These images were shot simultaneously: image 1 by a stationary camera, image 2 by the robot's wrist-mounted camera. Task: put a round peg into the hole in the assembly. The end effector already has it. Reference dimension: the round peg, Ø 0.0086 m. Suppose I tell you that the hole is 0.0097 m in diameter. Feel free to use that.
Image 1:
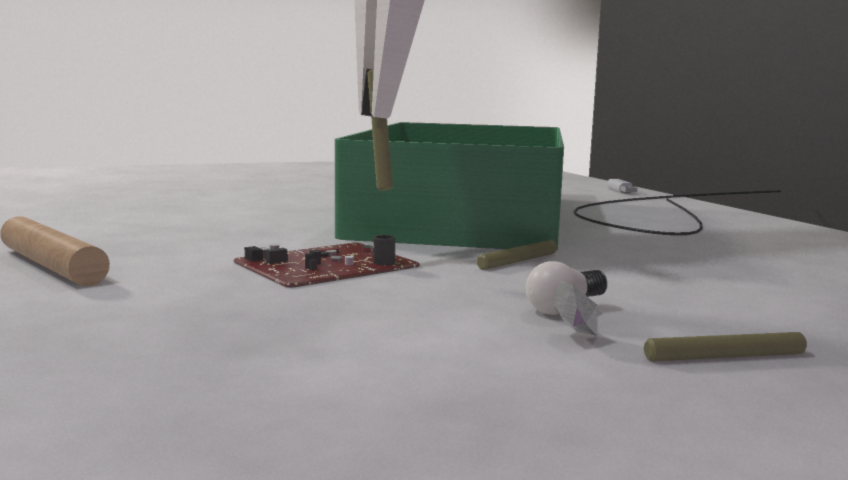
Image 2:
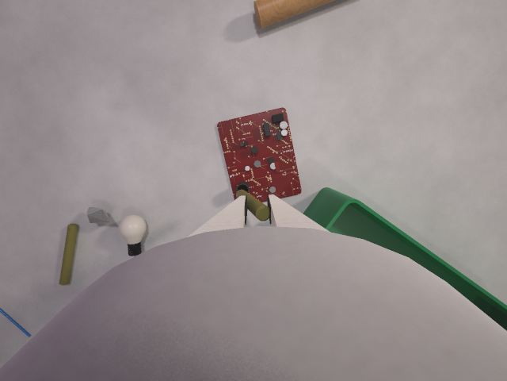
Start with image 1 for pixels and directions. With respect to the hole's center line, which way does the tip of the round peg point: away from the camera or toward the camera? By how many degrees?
Toward, 13 degrees
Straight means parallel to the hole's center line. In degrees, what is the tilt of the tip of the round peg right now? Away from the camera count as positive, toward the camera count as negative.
-13°
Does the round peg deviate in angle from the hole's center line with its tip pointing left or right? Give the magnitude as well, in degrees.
Right, 5 degrees
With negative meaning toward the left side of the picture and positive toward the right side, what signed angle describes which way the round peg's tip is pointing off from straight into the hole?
+5°
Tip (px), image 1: [385, 189]
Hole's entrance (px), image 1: [384, 236]
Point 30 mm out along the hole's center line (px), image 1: [385, 182]
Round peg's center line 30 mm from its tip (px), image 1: [380, 134]
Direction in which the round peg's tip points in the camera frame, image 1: [0.08, 1.00, -0.02]
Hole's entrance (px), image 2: [242, 189]
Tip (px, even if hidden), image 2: [241, 194]
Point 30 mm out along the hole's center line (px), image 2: [240, 195]
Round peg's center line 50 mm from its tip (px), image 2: [257, 208]
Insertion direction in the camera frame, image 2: [0.01, -0.14, 0.99]
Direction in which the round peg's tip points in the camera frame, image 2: [-0.24, -0.14, 0.96]
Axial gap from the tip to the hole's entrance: 26 mm
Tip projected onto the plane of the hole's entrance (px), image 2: [242, 189]
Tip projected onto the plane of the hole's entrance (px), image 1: [384, 236]
